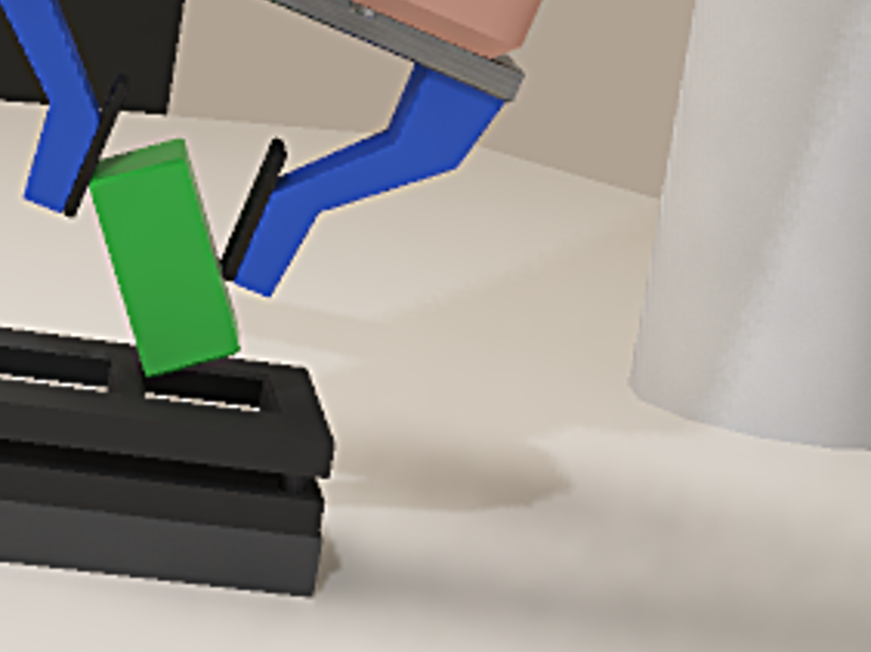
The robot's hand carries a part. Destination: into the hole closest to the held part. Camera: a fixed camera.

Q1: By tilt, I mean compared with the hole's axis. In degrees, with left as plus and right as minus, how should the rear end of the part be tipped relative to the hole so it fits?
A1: -25°
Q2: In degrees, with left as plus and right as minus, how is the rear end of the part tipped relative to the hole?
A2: +25°
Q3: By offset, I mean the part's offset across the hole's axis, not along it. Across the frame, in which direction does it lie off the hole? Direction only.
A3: left
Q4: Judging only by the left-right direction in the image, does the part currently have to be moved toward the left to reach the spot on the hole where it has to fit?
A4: No
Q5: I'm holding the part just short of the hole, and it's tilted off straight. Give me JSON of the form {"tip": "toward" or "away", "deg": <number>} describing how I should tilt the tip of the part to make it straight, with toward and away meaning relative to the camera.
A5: {"tip": "toward", "deg": 3}
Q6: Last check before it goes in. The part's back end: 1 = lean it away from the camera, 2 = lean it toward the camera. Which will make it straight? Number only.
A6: 1
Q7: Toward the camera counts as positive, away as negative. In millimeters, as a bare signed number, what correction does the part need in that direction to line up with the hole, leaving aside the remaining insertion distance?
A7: -7.6
